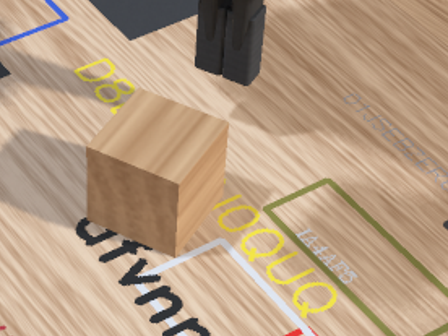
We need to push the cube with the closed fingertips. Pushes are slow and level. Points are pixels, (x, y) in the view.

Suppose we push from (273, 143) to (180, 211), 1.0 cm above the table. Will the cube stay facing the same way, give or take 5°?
No.
